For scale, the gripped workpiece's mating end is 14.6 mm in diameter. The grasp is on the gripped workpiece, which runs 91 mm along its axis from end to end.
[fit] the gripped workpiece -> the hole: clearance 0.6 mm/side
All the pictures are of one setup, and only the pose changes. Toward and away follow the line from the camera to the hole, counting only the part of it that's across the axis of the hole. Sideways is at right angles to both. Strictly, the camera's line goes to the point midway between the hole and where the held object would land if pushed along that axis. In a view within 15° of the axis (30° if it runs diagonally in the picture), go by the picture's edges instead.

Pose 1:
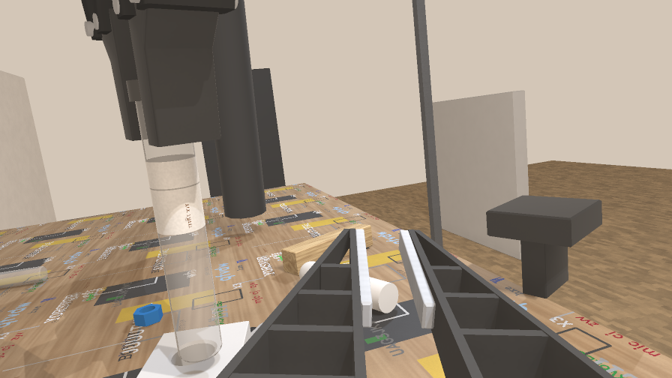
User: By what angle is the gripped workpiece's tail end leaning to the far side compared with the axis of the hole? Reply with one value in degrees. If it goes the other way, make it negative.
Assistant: -5
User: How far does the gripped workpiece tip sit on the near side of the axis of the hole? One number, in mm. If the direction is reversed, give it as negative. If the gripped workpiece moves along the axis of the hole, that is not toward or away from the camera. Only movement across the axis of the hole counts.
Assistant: 13
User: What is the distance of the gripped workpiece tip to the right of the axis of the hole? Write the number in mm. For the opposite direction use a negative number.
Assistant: 3
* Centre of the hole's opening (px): (192, 351)
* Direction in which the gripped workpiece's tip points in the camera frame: [0.06, 0.97, 0.24]

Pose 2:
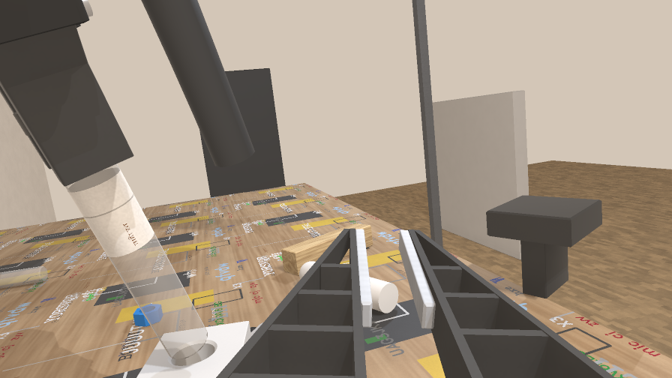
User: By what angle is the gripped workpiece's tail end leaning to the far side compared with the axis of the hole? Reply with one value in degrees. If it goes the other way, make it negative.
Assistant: -12
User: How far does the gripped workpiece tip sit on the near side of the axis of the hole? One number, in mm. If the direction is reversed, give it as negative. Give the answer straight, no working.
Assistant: 6
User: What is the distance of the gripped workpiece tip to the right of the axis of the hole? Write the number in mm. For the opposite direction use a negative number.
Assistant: -1
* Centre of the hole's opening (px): (192, 351)
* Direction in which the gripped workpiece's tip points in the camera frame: [0.25, 0.86, 0.44]

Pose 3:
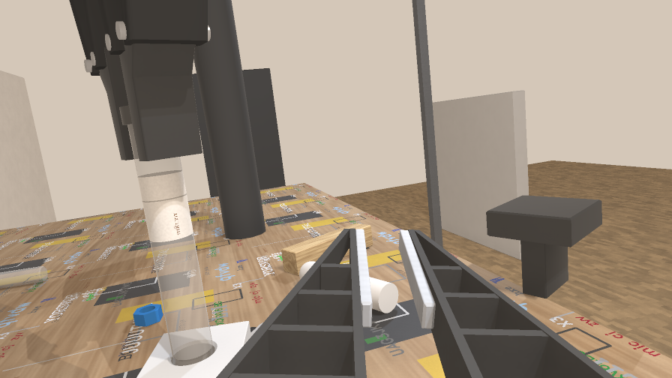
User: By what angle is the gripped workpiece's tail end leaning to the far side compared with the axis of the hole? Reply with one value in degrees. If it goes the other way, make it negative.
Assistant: 0
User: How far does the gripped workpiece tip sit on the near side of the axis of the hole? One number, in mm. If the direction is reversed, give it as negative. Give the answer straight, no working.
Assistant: 0
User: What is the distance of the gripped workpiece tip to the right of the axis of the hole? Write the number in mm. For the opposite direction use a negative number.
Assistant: 0
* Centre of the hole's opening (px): (192, 351)
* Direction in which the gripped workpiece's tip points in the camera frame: [0.11, 0.98, 0.17]

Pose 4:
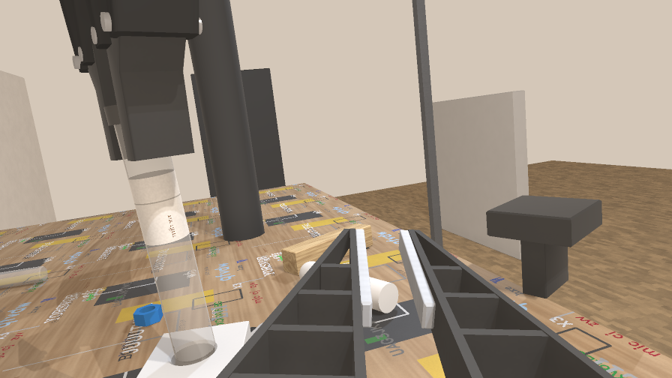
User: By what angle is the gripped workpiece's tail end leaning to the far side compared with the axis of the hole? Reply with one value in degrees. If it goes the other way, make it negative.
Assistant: -3
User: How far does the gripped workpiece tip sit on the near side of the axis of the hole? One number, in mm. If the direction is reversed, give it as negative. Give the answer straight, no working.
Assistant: 2
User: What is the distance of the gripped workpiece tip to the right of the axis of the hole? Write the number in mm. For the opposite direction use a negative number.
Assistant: 1
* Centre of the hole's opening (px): (192, 351)
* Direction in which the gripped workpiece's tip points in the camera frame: [0.14, 0.96, 0.23]
